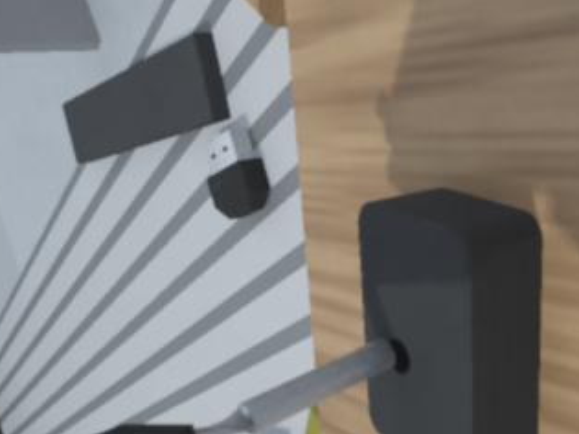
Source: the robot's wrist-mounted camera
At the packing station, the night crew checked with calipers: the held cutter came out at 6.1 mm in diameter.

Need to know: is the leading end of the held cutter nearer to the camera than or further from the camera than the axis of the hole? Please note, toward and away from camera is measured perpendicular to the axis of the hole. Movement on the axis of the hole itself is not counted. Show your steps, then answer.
Leading end at (388,351), hole at (398,356)
Gap along the axis ≈ 0.4 mm
Pushed straight in, it lands at (390,350)
Its miss has a component of 5.2 px further from the camera
Scale that way ≈ 2.68 px/mm
Offset = 5.2 / 2.68 = 1.9 mm
Answer: further
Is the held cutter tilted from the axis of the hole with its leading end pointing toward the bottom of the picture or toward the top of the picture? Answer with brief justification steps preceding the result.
Leading end at (388,351)
30 mm back along its center line: (241,421)
If it were straight, that would be at (241,406)
The difference has a component of 14.0 px toward the bottom of the picture
At about 5.85 px/mm, that's 14.0 / 5.85 = 2.4 mm
Its back end leans asin(2.4 / 30) = 5° that way, so its leading end points toward the top of the picture
Answer: up
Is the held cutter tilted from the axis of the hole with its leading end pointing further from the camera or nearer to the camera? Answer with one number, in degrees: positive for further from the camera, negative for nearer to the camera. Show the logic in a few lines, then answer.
Leading end at (388,351)
30 mm back along its center line: (241,421)
If it were straight, that would be at (241,406)
The difference has a component of 6.0 px further from the camera
At about 2.2 px/mm, that's 6.0 / 2.2 = 2.7 mm
Its back end leans asin(2.7 / 30) = 5° that way, so its leading end points nearer to the camera
Answer: -5
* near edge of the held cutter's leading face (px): (393,349)
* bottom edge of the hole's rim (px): (404,374)
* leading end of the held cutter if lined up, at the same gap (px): (396,356)
